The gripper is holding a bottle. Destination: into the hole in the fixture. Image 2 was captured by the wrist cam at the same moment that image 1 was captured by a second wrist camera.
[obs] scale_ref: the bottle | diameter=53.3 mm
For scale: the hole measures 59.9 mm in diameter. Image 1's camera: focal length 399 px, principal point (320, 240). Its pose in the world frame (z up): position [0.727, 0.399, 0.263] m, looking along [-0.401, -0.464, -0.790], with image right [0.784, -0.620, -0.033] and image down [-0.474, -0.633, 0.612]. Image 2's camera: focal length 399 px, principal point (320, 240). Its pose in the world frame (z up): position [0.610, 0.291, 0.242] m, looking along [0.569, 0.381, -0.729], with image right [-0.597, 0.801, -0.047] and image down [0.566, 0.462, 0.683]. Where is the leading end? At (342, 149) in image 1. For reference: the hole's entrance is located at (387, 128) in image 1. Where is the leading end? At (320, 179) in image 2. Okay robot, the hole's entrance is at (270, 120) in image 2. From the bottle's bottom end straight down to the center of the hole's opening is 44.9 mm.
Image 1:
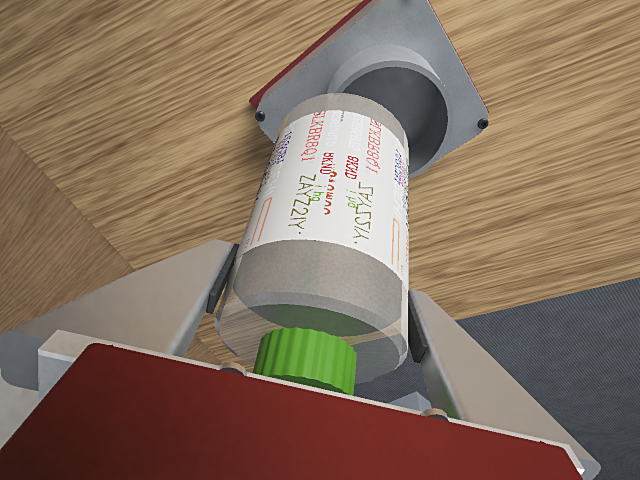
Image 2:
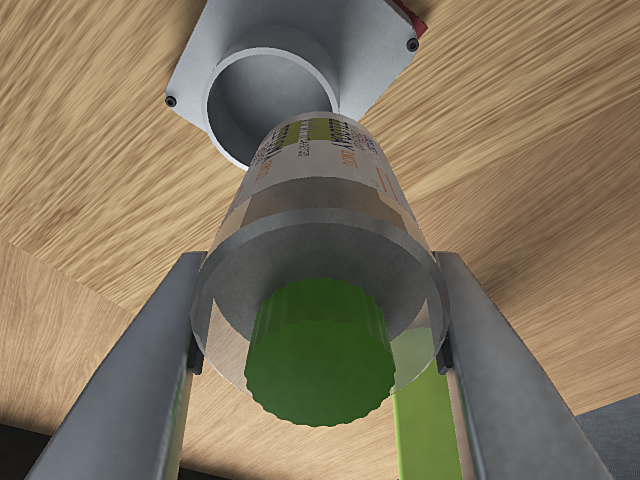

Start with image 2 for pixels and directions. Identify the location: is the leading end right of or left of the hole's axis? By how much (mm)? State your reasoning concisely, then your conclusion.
Leading end at (320, 179), hole at (270, 120)
Gap along the axis ≈ 44.9 mm
Pushed straight in, it lands at (324, 125)
Its miss has a component of 54.1 px right
Scale that way ≈ 2.12 px/mm
Offset = 54.1 / 2.12 = 25.5 mm
Final answer: right, 25.5 mm
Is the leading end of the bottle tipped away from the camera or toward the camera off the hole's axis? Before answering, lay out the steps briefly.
If it were straight, the bottle would be seen about 35° from end-on
It's seen about 20° from end-on
Its tail end leans 35 - 20 = 15° toward the camera, so its leading end points away from the camera
Final answer: away
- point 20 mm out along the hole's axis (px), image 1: (392, 145)
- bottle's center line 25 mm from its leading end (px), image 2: (320, 205)
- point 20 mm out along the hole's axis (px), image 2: (264, 141)
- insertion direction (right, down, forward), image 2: [0.05, -0.68, 0.73]
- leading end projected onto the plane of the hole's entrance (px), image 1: (341, 110)
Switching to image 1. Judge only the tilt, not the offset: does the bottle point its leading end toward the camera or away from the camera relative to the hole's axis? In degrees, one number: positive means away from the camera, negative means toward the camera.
-12
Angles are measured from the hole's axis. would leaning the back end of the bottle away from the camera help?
no
